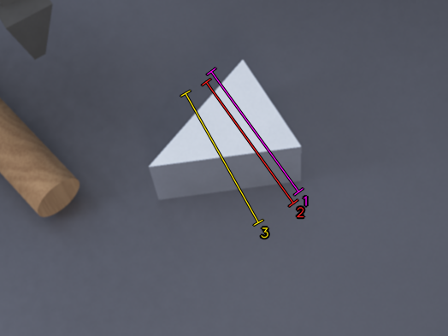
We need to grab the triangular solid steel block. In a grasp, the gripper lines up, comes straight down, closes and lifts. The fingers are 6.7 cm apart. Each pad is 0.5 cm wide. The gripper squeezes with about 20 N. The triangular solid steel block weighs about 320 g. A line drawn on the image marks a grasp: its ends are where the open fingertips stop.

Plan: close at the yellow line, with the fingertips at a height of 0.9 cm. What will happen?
It's held firmly, and lifts cleanly.
